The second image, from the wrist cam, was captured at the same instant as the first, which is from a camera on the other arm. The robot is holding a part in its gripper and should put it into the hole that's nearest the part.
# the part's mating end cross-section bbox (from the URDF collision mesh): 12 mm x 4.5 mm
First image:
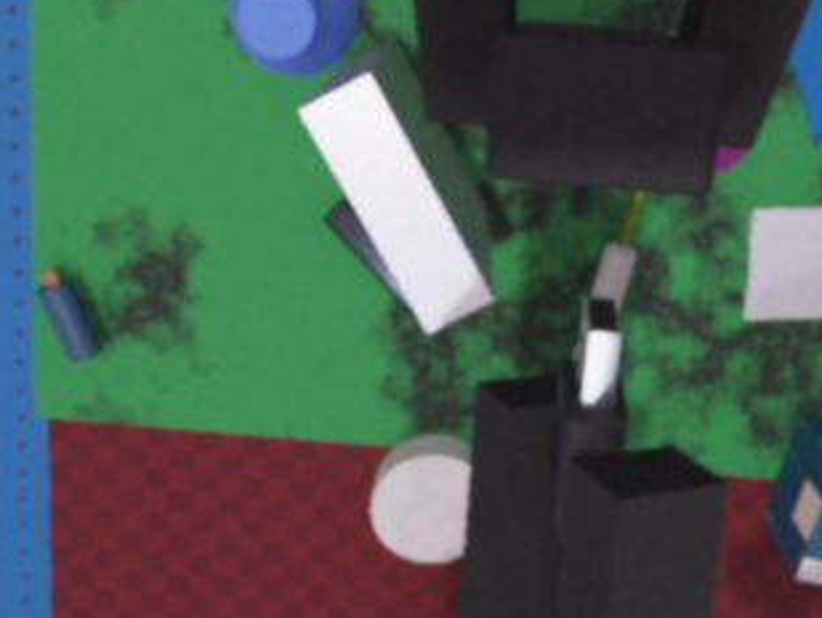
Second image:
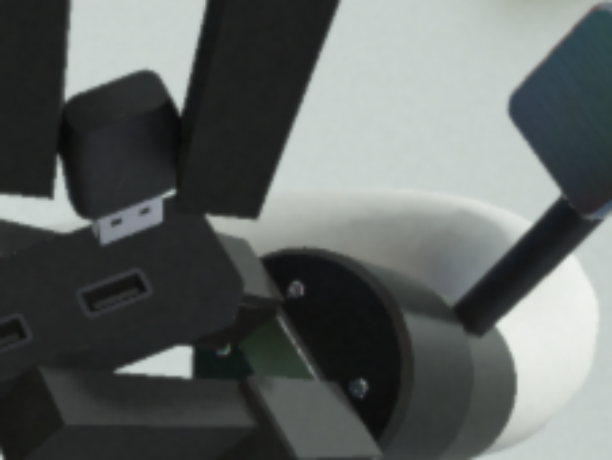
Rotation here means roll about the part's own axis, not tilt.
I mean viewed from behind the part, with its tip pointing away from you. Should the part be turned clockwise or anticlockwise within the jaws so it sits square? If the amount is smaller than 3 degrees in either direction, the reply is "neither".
clockwise
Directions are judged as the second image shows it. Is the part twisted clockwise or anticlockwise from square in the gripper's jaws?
anticlockwise
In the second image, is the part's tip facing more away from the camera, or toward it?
away
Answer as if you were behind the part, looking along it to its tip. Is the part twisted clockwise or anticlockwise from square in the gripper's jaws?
anticlockwise
